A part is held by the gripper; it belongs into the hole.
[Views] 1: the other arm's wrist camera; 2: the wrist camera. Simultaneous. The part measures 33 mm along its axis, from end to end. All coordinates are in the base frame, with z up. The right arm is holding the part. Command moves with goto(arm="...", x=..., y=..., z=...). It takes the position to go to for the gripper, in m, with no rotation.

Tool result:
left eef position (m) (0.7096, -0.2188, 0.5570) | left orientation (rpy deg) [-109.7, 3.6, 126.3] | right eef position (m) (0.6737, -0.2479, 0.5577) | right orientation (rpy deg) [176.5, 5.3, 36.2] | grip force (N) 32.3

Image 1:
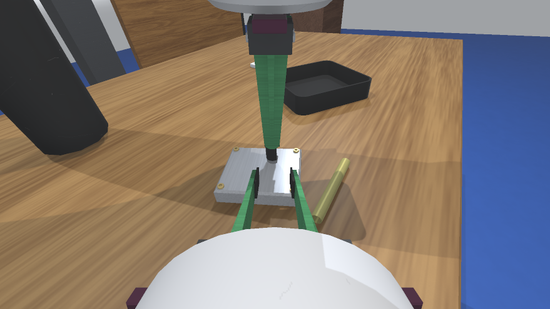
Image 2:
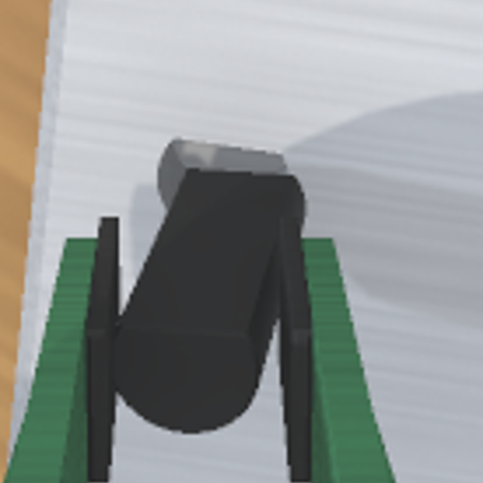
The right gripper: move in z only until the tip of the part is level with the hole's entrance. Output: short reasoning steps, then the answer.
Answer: Now at (0.6737, -0.2479, 0.5577)
Move by (0.0000, 0.0000, -0.0045)
x: 0.6737 + 0.0000 = 0.6737
y: -0.2479 + 0.0000 = -0.2479
z: 0.5577 - 0.0045 = 0.5532
Answer: goto(arm="right", x=0.6737, y=-0.2479, z=0.5532)
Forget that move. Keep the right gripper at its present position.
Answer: goto(arm="right", x=0.6737, y=-0.2479, z=0.5577)
